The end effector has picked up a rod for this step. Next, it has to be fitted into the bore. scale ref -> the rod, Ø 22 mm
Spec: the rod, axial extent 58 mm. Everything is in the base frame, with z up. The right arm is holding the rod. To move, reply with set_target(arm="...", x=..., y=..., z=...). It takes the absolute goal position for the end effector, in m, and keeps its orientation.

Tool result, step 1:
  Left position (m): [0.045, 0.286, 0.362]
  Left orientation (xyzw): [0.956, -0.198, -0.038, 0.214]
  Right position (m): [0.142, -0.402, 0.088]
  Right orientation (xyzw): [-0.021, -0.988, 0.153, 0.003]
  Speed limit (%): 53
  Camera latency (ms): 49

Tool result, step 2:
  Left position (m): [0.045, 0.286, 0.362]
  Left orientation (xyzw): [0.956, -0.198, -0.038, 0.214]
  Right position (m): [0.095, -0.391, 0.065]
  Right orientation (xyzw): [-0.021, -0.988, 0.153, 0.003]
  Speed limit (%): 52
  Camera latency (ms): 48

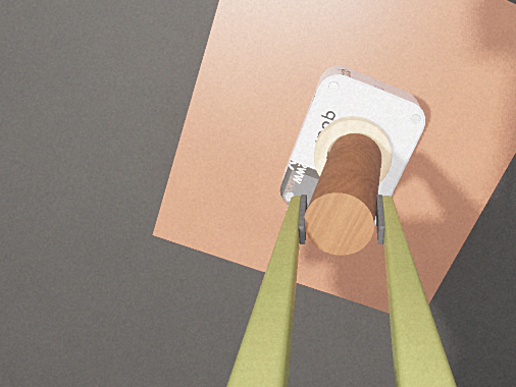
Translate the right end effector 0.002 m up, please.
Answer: set_target(arm="right", x=0.095, y=-0.391, z=0.067)
